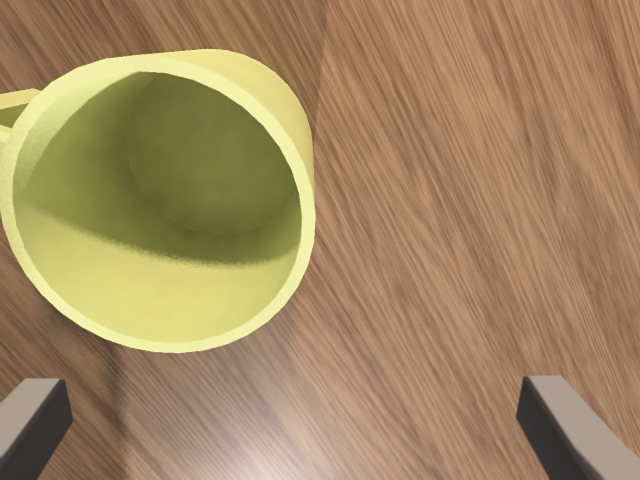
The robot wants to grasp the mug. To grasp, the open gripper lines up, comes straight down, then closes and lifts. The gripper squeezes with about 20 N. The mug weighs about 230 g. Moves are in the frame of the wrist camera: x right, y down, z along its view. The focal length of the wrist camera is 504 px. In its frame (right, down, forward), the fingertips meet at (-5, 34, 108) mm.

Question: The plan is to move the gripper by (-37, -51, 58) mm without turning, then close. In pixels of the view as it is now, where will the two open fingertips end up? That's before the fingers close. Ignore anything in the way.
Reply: (45, 187) and (339, 188)

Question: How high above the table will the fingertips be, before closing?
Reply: 57 mm

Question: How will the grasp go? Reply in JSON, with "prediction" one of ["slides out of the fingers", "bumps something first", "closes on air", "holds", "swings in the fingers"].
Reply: {"prediction": "holds"}

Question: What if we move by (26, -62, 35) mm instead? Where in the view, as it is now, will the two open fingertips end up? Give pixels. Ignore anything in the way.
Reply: (223, 140) and (561, 142)

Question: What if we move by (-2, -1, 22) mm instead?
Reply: (107, 367) and (478, 365)
